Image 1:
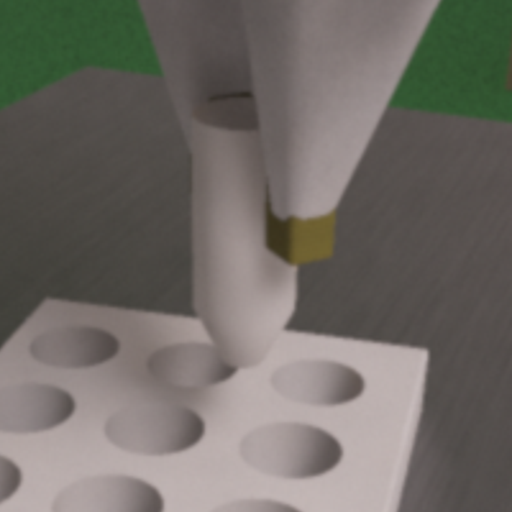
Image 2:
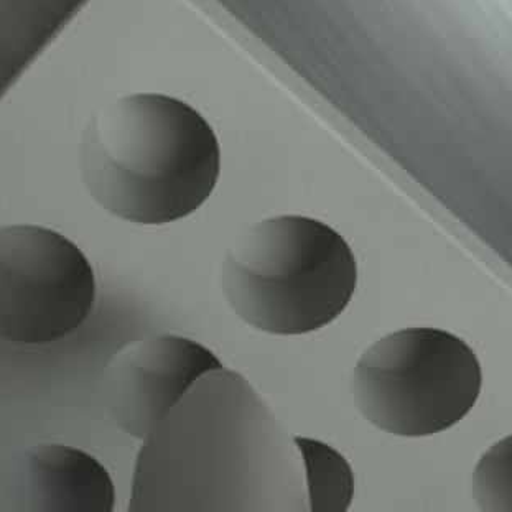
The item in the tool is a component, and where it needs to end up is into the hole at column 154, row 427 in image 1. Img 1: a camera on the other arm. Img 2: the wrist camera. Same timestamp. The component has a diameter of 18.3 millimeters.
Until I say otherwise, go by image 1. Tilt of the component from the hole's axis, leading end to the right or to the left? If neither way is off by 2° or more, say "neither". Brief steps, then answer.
Leading end at [242, 358]
30 mm back along its center line: [245, 204]
If it were straight, that would be at [247, 204]
The difference has a component of 2.0 px to the left
At about 5.84 px/mm, that's 2.0 / 5.84 = 0.3 mm
Its back end leans asin(0.3 / 30) = 1° that way, so its leading end points to the right
Final answer: neither
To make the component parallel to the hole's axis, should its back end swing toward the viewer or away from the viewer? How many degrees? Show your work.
If it were straight, the component would be seen about 62° from end-on
It's seen about 61° from end-on
Its back end leans 62 - 61 = 1° toward the viewer, so its leading end points away from the viewer
Final answer: 1° away
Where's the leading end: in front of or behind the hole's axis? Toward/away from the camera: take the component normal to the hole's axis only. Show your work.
Image 1: leading end at [242, 358], hole at [154, 427]
Image 2: leading end at [220, 394], hole at [165, 390]
Let g be the gap along the axis, d the offset away from image 1's camera, and s the offset to the right in image 1
s ≈ 16.4 mm
In image 1 it looks 12.6 mm out along the axis: 0.85 g + 0.53 d - 0.02 s = 12.6
In image 2 it looks 6.7 mm across the axis (right is positive): -0.93 d + 0.36 s = 6.7
Solving: g = 15.7 mm, d = -0.9 mm
Final answer: in front
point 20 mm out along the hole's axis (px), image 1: [153, 335]
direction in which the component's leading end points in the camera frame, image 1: [0.00, 0.85, 0.52]
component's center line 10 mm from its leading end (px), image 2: [220, 468]
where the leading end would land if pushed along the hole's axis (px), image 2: [220, 308]
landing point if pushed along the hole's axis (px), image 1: [240, 431]
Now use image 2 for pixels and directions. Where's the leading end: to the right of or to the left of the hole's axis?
right
